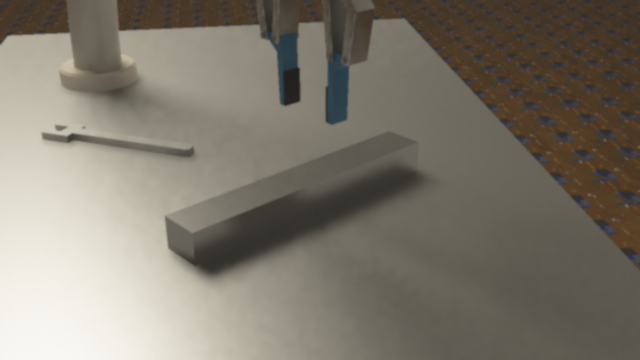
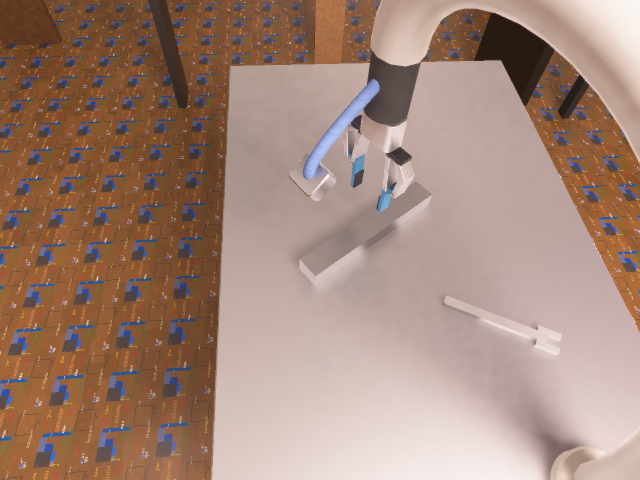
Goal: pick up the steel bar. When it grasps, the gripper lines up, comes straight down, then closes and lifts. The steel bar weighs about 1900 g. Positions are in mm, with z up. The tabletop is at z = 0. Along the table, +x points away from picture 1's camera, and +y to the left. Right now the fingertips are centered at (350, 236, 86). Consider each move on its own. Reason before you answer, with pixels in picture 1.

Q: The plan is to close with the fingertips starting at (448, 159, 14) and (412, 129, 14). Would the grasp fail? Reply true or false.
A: Open fingertips: (398, 146) and (436, 162)
Their height above the table: 14 mm
Way in: a finger hits the steel bar at (395, 133).
Answer: true

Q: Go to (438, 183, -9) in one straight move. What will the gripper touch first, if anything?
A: Path of the gripper's tip: (312, 111) to (372, 173)
Height above the table: 86 mm to -9 mm
After 86 mm, a finger hits the steel bar at (378, 158).
Answer: The steel bar
